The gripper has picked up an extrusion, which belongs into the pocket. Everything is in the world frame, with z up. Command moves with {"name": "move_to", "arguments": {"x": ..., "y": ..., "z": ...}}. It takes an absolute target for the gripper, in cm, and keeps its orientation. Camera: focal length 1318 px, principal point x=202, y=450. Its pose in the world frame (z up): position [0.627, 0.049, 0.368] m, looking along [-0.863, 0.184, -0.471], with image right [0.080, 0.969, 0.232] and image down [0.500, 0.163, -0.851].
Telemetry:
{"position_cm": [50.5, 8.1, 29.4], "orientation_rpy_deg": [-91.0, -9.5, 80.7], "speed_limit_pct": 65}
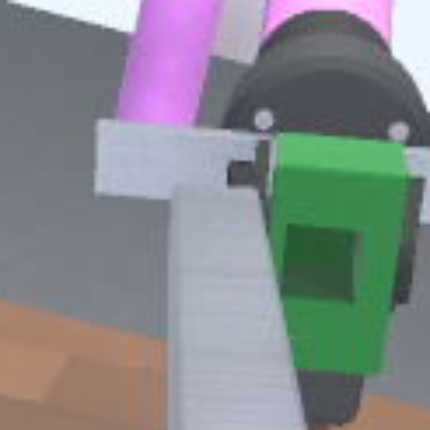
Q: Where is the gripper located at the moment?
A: [50.5, 8.1, 29.4]
